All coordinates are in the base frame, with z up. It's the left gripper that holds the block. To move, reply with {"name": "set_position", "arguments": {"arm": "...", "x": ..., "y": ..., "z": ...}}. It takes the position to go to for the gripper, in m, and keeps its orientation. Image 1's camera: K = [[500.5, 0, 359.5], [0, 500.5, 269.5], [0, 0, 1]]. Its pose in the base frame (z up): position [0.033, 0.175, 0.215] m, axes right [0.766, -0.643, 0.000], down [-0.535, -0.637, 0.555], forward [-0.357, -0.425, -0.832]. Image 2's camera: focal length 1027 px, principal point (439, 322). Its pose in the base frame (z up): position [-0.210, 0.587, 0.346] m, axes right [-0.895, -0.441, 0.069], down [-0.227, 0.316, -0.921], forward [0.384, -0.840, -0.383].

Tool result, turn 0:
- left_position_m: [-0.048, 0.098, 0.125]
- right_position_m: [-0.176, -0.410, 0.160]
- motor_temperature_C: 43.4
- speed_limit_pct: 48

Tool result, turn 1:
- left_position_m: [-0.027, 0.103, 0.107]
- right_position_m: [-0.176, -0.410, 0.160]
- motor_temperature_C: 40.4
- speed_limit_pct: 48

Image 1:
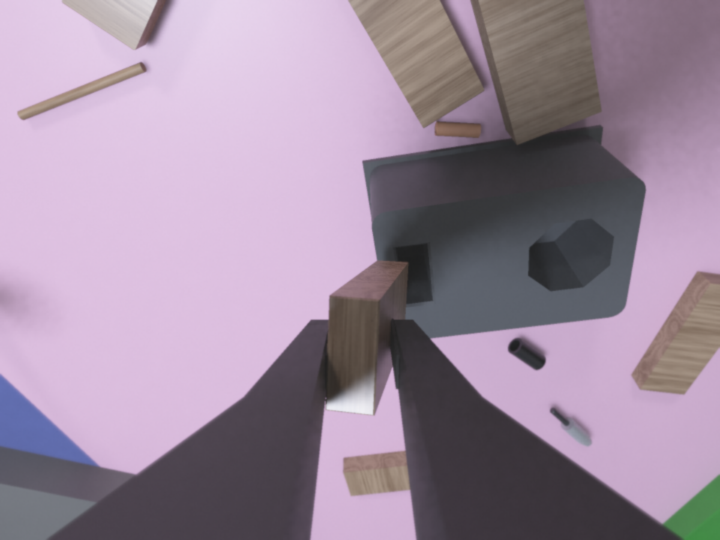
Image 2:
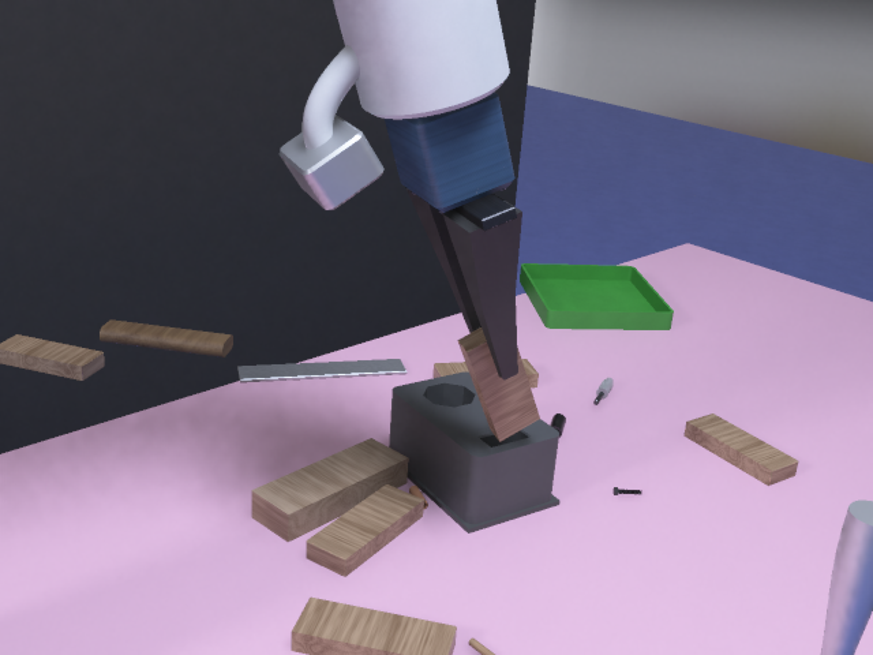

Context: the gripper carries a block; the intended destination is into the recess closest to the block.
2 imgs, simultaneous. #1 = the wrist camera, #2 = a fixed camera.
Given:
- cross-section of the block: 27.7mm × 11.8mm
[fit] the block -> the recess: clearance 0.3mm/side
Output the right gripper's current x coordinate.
-0.176 m
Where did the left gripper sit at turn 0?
[-0.048, 0.098, 0.125]
